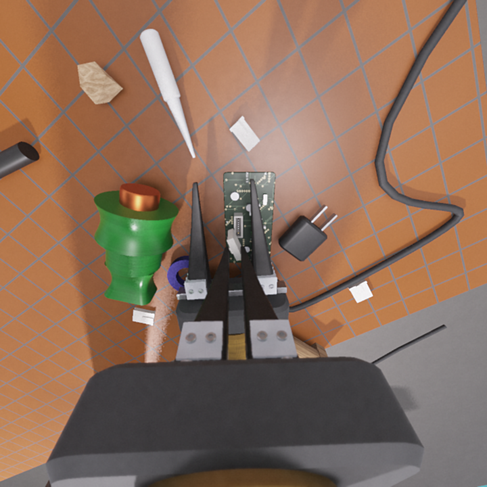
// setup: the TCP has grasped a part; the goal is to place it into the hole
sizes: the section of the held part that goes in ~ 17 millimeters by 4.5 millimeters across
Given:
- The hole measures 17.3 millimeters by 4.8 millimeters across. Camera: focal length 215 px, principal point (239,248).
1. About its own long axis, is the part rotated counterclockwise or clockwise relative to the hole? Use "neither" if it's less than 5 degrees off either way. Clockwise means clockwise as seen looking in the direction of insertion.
counterclockwise
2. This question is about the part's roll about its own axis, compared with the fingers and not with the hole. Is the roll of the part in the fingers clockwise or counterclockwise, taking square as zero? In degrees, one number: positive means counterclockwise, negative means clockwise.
22
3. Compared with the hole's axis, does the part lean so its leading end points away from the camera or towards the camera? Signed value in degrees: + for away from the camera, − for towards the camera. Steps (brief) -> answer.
If it were straight, the part would be seen about 24° from end-on
It's seen about 22° from end-on
Its tail end leans 24 - 22 = 2° towards the camera, so its leading end points away from the camera
Answer: 2
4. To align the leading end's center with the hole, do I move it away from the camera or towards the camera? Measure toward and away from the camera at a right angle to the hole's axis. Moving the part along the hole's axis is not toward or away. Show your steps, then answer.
Leading end at (234,237), hole at (238,227)
Gap along the axis ≈ 10.8 mm
Pushed straight in, it lands at (234,232)
Its miss has a component of 5.8 px away from the camera
Scale that way ≈ 1.05 px/mm
Offset = 5.8 / 1.05 = 5.5 mm
Answer: towards
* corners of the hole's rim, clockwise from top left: (235,217), (241,217), (241,236), (235,236)
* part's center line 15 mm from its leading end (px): (234,245)
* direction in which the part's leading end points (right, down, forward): [-0.03, -0.42, 0.91]
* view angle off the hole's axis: 21 degrees
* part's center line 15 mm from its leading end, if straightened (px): (234,245)
